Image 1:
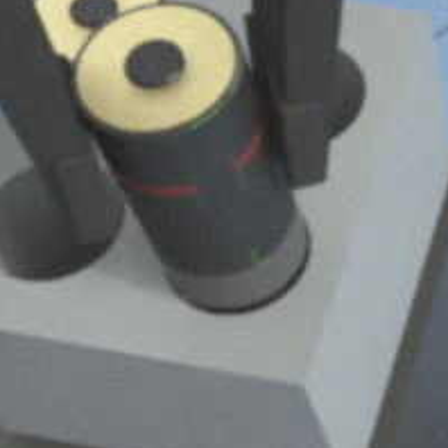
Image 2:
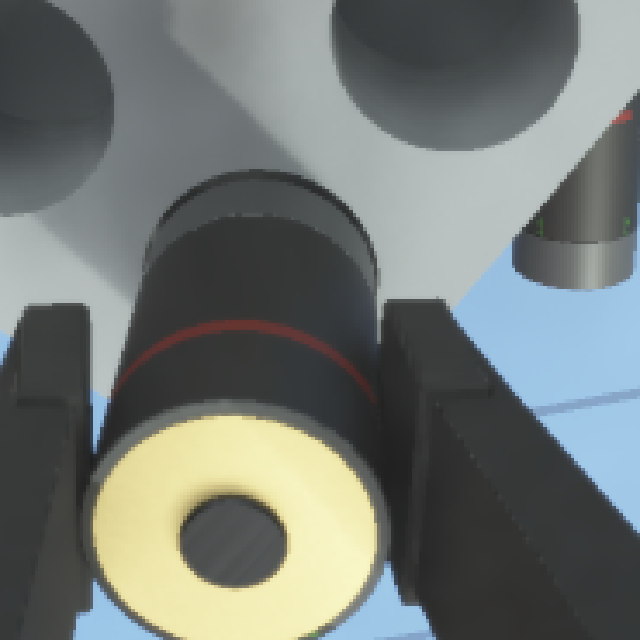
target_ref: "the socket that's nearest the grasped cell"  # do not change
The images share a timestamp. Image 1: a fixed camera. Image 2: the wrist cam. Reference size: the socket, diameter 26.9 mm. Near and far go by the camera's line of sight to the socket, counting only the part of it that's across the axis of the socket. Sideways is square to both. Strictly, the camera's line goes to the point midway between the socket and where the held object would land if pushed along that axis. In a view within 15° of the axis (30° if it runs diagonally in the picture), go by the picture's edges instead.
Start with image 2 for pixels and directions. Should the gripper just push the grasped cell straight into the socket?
Yes. It's lined up and straight, so push it straight in.
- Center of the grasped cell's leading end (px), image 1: (235, 245)
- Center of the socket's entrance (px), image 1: (237, 251)
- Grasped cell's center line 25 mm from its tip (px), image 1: (199, 164)
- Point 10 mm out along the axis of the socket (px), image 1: (224, 220)
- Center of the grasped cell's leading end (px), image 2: (259, 285)
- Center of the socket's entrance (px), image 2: (260, 279)
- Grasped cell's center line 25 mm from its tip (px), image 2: (249, 392)
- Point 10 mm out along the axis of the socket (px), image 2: (256, 318)
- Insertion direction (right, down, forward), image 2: [0.13, -0.43, 0.89]
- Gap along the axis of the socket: 1.7 mm
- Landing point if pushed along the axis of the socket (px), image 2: (260, 279)
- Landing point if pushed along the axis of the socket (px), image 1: (237, 250)
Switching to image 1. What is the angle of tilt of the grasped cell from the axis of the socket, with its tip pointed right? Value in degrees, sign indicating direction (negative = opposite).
0
